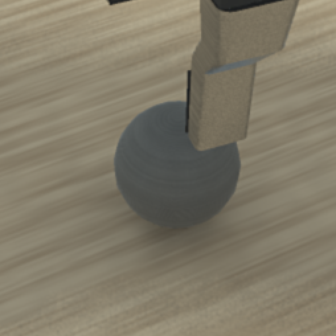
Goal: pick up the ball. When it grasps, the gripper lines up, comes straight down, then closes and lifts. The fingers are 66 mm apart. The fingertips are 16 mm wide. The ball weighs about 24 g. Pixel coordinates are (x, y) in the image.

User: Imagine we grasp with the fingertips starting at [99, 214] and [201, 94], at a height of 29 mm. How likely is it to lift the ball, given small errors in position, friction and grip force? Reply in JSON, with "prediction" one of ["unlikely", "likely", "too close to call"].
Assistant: {"prediction": "too close to call"}
